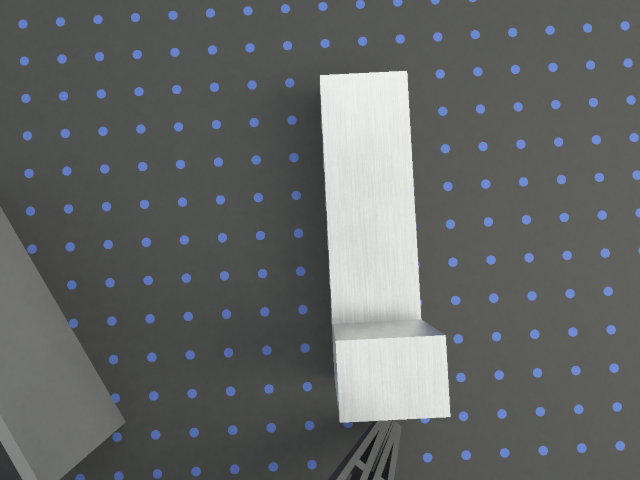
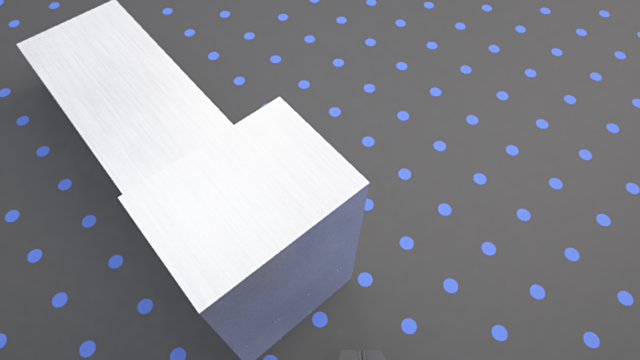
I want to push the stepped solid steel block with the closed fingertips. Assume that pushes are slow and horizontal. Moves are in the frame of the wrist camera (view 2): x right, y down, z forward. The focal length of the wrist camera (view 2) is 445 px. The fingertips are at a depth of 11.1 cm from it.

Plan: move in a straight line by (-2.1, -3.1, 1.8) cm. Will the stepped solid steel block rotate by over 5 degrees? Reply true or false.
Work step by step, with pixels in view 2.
The push goes from (360, 358) to (283, 227).
In view 2, it goes mostly up.
The center of mass is at (189, 169). Projected to the push's height, it's at (198, 188).
The push's line passes right of the center of mass.
Pushing up, right of the center of mass, turns it counterclockwise.
Answer: true

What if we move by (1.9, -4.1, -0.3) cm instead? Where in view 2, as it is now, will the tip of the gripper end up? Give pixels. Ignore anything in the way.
(440, 193)

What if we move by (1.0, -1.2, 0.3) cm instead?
(398, 307)
